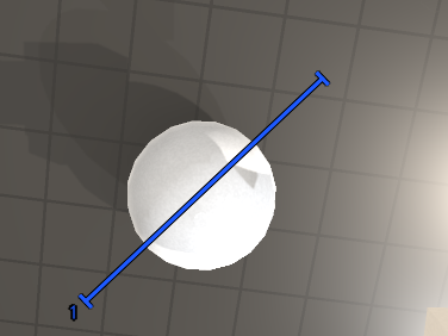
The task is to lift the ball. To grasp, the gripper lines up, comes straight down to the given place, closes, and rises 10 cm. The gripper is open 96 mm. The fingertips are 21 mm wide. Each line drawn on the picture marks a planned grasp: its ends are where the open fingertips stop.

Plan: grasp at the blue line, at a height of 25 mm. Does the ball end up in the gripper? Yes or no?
Yes
